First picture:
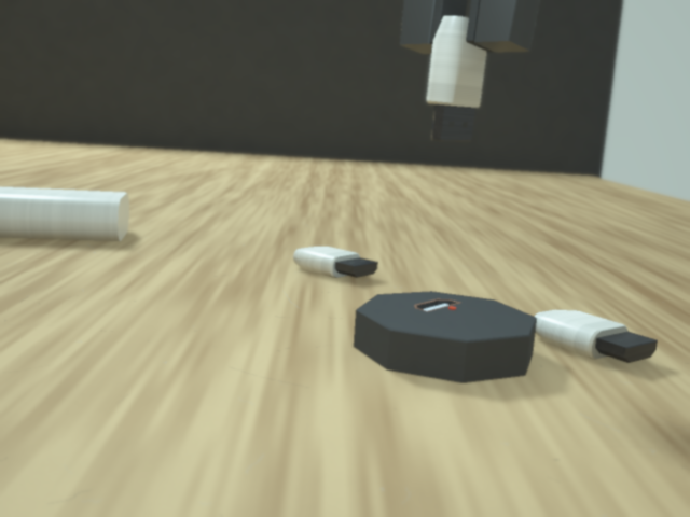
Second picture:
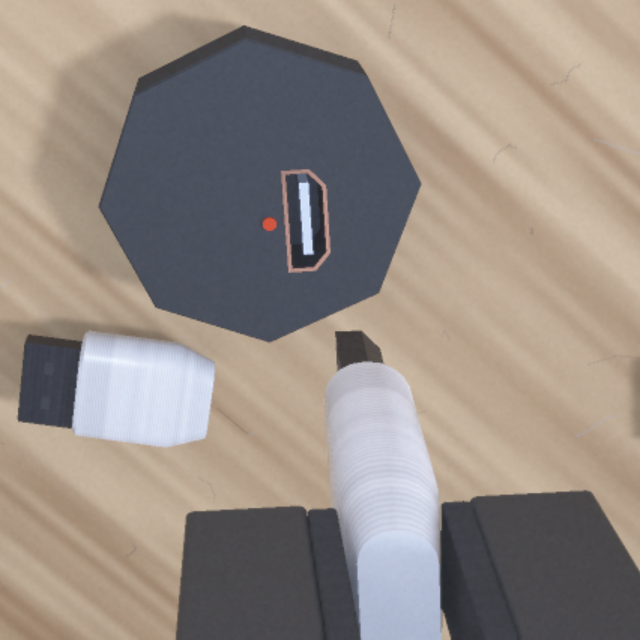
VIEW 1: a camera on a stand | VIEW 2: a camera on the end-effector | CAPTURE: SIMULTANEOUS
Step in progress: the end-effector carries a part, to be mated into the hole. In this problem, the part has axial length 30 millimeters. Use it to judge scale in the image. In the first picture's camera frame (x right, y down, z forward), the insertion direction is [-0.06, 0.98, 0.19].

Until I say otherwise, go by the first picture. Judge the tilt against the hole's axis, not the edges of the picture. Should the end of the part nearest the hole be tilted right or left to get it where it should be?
right
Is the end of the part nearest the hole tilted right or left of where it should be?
left
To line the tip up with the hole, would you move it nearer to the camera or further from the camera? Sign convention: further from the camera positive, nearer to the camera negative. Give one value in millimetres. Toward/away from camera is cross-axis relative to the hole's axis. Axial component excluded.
-3
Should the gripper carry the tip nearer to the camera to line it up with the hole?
Yes
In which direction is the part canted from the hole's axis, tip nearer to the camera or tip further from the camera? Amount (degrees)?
Further, 1 deg
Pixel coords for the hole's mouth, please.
[435, 304]
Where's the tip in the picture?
[449, 140]
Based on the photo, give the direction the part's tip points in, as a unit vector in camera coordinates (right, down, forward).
[-0.09, 0.97, 0.22]
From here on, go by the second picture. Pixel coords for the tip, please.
[360, 390]
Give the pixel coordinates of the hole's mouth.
[306, 220]
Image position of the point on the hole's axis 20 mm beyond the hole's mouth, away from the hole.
[320, 278]
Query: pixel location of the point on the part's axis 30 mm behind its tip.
[399, 602]
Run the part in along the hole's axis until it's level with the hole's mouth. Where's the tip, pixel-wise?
[318, 233]
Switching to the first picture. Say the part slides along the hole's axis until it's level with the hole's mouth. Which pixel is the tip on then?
[434, 302]
